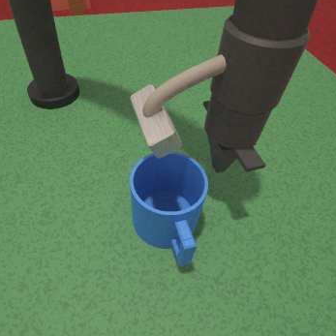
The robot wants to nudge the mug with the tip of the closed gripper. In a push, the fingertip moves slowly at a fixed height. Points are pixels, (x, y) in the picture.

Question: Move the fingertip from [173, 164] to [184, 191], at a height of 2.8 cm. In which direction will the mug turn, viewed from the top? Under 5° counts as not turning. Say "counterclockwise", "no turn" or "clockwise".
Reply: clockwise
